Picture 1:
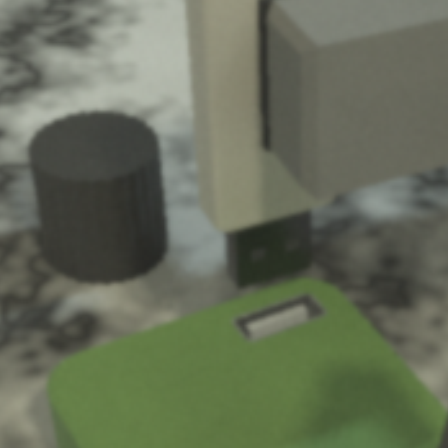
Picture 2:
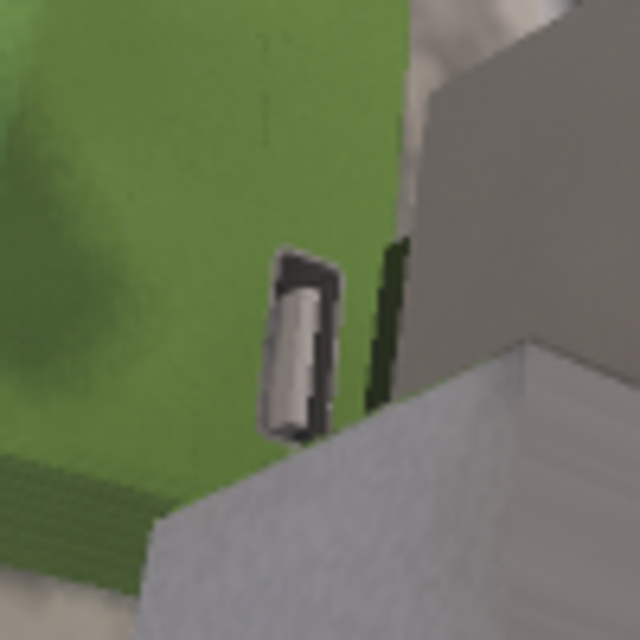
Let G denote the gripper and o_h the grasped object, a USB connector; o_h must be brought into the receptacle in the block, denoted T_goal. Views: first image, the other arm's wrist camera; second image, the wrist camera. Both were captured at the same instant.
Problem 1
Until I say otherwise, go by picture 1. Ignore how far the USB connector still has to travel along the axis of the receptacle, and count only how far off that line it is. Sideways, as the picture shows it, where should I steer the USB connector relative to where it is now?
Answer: Further right
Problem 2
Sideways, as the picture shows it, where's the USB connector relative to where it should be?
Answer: Too far left
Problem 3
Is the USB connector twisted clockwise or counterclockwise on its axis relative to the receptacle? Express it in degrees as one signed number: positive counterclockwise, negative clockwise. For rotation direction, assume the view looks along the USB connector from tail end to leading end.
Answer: -3
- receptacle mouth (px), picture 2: (301,347)
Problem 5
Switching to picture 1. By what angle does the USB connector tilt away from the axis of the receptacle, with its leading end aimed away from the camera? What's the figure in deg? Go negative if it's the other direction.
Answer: 0
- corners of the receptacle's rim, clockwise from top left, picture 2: (279,249), (340,270), (323,450), (259,430)
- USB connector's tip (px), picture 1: (269,271)
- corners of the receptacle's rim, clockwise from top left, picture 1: (233,320), (308,293), (325,313), (249,340)
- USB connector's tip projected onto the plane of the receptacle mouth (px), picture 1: (270,302)
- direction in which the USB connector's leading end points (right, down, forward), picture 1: [-0.07, 0.73, 0.67]
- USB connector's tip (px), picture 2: (398,339)
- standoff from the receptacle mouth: 6.0 mm
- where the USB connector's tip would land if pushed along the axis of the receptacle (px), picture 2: (343,367)
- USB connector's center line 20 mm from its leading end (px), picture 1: (266,157)
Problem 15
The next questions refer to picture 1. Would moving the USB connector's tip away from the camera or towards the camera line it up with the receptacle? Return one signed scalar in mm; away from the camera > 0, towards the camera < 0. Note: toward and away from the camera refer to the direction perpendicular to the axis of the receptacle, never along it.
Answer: -3.4
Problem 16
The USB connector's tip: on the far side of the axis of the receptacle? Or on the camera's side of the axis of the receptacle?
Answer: far side
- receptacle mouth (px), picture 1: (279,316)
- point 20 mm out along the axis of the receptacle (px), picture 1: (277,208)
